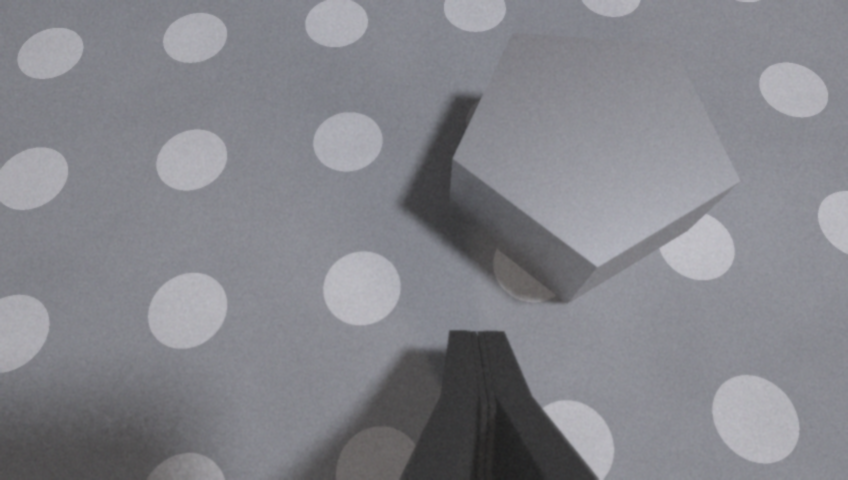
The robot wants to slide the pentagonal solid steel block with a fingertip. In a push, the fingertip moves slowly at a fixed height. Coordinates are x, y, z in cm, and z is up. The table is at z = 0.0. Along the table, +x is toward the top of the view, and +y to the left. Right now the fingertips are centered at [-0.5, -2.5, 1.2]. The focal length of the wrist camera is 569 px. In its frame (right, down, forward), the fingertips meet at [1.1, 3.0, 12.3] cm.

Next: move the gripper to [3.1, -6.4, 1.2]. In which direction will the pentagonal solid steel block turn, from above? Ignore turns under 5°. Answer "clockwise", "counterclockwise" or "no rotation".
counterclockwise

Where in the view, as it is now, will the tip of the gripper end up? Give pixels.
[628, 223]

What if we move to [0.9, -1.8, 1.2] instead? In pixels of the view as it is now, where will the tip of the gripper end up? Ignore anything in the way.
[440, 315]

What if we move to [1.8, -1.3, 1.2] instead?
[416, 276]
